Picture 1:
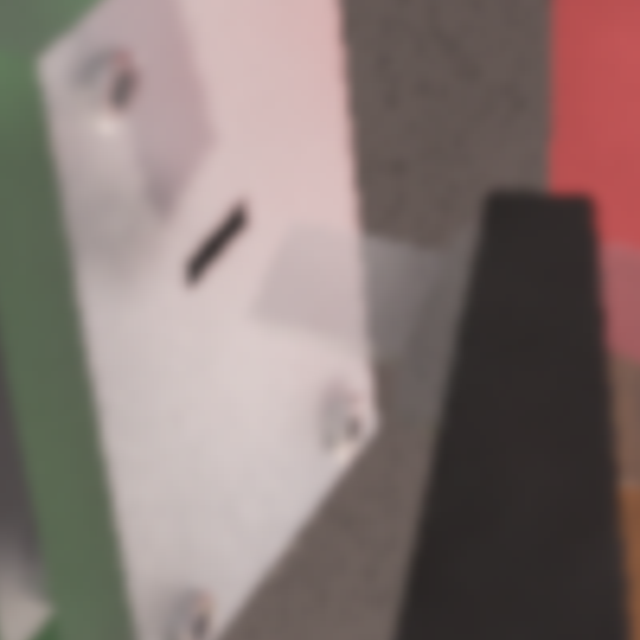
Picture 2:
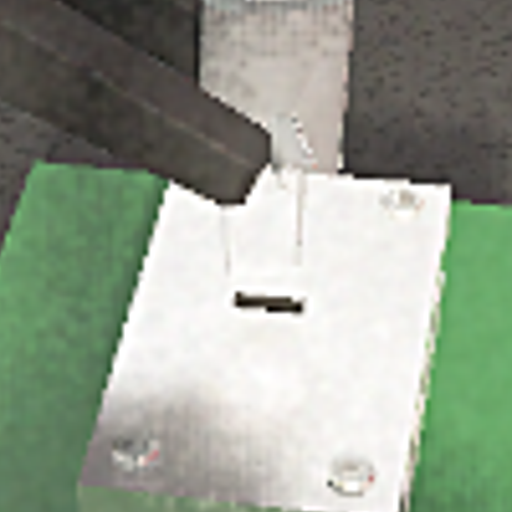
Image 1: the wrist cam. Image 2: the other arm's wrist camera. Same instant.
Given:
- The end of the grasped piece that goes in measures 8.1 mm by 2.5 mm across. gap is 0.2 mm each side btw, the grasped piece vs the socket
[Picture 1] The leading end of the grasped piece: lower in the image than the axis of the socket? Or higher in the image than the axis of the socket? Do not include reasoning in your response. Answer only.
lower
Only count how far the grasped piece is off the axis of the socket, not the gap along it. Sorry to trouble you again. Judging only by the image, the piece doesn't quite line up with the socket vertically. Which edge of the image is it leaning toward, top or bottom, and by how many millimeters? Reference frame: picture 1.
Bottom, 1.0 mm
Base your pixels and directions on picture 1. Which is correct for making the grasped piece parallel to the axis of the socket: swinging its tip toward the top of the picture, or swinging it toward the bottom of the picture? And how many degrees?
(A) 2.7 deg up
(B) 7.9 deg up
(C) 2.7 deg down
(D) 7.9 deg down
A
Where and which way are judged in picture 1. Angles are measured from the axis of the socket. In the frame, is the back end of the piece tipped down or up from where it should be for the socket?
up
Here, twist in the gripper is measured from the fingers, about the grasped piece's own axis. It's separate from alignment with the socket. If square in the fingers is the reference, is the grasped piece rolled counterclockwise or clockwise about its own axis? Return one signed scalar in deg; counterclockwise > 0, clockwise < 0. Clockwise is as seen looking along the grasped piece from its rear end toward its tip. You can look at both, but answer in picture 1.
30.2
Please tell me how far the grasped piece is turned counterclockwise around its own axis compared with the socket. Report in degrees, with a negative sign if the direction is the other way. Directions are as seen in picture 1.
21.9
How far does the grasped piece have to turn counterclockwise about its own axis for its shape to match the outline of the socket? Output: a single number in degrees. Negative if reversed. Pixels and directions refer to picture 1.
-21.9
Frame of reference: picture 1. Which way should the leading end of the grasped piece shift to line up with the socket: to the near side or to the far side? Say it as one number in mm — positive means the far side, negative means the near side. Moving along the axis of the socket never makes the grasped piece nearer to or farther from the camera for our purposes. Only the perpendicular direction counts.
0.2
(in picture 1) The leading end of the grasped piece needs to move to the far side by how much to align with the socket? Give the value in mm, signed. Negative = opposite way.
0.2
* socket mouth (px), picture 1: (217, 243)
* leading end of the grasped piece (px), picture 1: (273, 275)
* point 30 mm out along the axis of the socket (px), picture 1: (601, 358)
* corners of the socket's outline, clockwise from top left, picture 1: (245, 193), (249, 224), (188, 294), (183, 262)
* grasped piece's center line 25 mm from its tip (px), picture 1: (601, 355)
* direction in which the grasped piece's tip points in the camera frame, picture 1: [-0.90, -0.19, 0.39]
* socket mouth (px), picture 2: (269, 303)
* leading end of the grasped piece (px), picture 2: (262, 271)
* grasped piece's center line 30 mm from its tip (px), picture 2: (275, 41)
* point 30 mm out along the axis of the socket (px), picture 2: (274, 85)
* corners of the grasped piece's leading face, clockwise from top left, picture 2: (227, 268), (291, 261), (296, 273), (231, 280)
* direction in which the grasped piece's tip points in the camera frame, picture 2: [-0.01, 0.70, 0.71]
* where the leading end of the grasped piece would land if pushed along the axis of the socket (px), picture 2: (261, 305)
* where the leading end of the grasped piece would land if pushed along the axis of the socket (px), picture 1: (211, 256)
